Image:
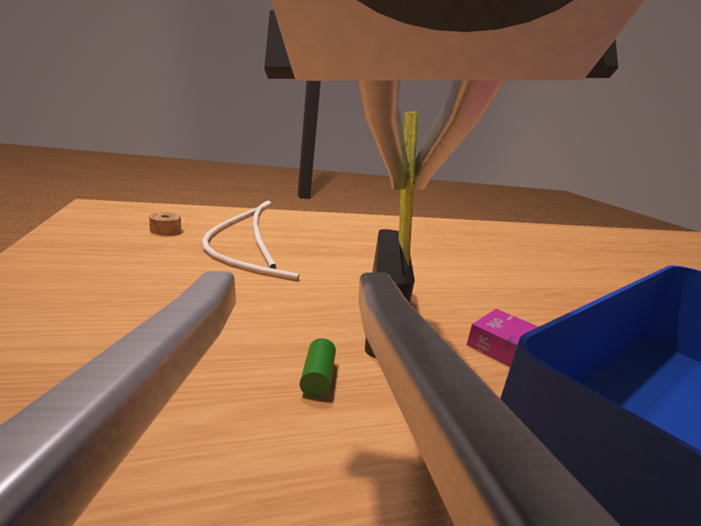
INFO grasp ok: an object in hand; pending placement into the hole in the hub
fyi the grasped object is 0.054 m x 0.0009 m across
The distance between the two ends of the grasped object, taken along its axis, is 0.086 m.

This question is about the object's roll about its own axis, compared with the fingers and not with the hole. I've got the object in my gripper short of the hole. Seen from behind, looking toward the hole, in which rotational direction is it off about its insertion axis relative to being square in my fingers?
Counter-clockwise
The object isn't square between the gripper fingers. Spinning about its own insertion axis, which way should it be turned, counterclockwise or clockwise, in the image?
clockwise
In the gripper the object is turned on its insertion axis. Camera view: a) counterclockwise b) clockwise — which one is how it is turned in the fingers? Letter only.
a
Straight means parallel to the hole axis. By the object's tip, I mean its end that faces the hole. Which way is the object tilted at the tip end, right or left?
Right
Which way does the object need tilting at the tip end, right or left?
Left
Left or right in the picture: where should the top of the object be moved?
Right
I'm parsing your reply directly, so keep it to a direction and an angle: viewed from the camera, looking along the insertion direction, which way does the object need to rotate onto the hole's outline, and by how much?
clockwise 4°
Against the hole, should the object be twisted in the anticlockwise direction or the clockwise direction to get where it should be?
clockwise
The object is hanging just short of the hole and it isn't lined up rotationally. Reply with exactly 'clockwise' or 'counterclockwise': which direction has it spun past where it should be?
counterclockwise
